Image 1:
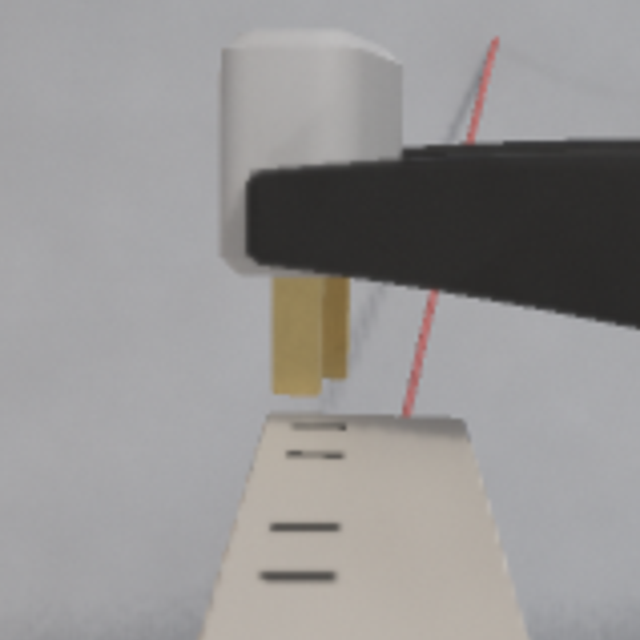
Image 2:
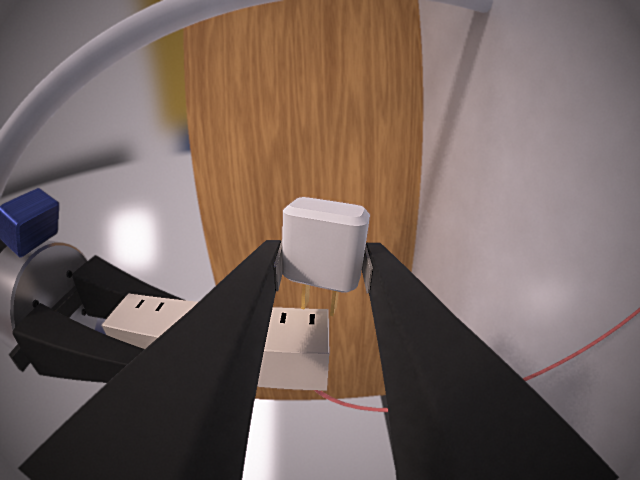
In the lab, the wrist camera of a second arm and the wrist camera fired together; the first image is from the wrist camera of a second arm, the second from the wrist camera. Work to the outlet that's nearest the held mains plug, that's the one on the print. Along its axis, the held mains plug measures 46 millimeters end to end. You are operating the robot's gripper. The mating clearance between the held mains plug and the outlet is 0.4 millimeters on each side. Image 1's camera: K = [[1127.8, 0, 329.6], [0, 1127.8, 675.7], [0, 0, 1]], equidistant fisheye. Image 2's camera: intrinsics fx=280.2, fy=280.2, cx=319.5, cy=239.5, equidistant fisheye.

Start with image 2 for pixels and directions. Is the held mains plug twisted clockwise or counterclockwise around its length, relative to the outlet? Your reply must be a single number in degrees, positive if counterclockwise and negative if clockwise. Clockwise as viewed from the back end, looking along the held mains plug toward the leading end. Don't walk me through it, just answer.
-15
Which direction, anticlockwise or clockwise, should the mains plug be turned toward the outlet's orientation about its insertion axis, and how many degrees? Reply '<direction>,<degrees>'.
anticlockwise,15
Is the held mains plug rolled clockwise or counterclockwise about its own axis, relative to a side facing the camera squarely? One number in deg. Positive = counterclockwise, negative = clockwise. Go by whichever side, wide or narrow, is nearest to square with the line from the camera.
-13
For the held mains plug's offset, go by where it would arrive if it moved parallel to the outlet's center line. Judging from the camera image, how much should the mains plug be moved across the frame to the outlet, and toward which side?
9.3 mm toward the left
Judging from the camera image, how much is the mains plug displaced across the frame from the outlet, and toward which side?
9.3 mm toward the right
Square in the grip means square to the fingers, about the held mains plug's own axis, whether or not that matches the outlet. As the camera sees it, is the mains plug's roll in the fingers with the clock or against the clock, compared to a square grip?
with the clock
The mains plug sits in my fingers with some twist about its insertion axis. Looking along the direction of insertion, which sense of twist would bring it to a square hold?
Counterclockwise
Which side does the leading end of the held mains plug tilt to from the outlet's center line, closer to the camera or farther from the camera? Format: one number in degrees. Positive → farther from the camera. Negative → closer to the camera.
0
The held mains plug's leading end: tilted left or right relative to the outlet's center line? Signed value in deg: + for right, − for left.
-3
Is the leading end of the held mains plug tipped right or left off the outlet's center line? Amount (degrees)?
3° left
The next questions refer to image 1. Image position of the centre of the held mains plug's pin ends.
[311, 386]
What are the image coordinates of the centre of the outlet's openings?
[317, 440]
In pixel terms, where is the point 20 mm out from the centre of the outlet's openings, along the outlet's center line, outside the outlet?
[319, 286]
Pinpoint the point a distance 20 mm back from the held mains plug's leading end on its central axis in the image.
[313, 239]
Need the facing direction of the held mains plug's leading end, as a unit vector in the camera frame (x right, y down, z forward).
[-0.02, 0.90, 0.44]
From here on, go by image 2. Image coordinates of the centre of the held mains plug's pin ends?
[319, 308]
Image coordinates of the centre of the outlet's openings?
[297, 318]
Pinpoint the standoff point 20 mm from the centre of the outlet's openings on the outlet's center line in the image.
[296, 280]
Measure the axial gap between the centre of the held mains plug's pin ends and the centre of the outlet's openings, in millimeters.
4.8
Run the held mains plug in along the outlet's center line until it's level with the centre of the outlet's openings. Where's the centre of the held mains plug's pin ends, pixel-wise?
[318, 317]
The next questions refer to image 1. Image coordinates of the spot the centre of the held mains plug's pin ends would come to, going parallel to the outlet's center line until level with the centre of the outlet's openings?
[310, 420]
